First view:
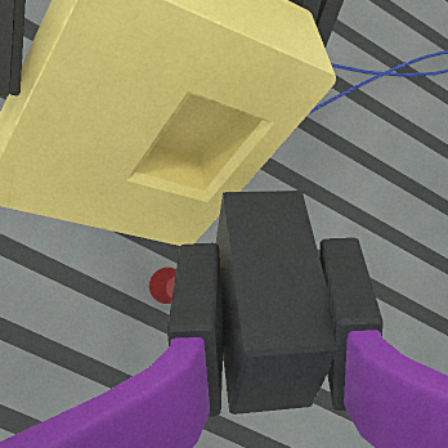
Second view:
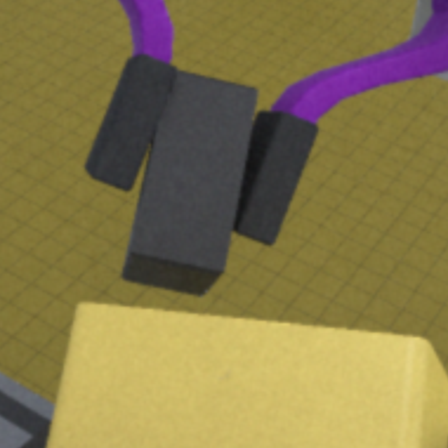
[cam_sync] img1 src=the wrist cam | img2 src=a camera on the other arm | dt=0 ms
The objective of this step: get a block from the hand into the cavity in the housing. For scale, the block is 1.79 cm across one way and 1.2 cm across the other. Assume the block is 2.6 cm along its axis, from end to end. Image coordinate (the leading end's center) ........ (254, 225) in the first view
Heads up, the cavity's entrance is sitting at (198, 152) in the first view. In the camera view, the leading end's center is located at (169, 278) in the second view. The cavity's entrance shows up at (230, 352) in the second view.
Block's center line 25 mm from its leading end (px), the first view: (281, 378)
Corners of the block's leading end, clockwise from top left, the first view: (225, 192), (297, 190), (279, 255), (216, 257)
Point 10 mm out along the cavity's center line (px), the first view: (205, 201)
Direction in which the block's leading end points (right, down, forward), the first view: [-0.15, -0.70, 0.70]
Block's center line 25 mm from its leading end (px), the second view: (205, 104)
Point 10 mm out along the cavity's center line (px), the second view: (243, 273)
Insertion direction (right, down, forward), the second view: [-0.15, 0.92, -0.35]
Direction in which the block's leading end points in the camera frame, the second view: [-0.17, 0.93, -0.34]
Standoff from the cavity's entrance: 9.2 mm
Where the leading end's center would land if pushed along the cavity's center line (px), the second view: (156, 348)
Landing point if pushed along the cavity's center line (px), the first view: (246, 181)
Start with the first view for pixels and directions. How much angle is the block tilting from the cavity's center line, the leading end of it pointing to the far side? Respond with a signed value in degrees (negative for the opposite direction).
1
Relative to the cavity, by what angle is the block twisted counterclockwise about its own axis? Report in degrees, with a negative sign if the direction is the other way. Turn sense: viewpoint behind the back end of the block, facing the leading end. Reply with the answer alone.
25
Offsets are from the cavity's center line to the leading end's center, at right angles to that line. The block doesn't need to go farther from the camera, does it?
No, it doesn't.
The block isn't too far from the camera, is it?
Yes, it is.
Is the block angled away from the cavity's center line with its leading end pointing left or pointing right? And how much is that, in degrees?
Right, 1°
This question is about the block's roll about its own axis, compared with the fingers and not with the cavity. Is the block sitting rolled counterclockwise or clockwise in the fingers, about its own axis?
Clockwise
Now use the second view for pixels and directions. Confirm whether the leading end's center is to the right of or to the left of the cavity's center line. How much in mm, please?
Left, 9.3 mm
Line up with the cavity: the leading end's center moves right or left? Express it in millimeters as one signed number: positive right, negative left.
9.3
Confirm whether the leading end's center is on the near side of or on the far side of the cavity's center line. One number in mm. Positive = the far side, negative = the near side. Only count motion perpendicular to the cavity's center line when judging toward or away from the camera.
6.7
